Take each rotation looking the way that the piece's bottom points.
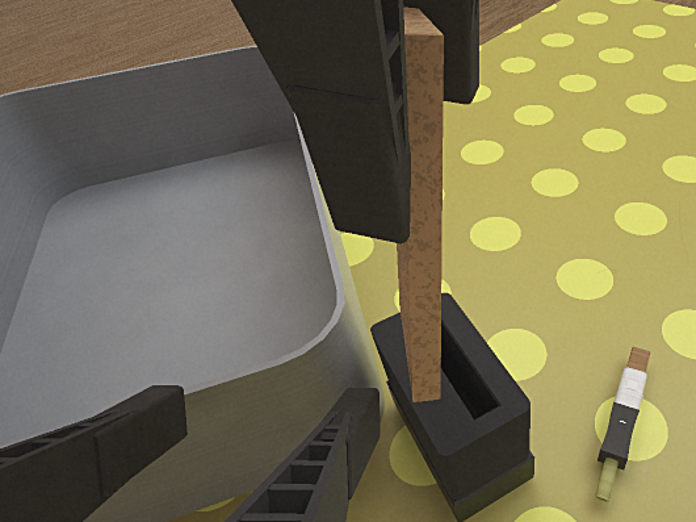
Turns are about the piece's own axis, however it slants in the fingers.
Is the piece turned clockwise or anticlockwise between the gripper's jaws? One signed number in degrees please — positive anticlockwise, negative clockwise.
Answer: 27
